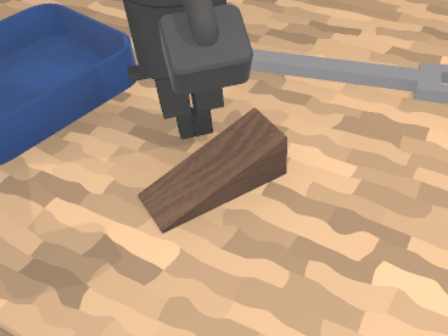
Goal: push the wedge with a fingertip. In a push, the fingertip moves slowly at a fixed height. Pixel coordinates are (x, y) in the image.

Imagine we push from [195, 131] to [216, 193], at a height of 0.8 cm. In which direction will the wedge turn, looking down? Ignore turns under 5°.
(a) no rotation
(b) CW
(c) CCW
c
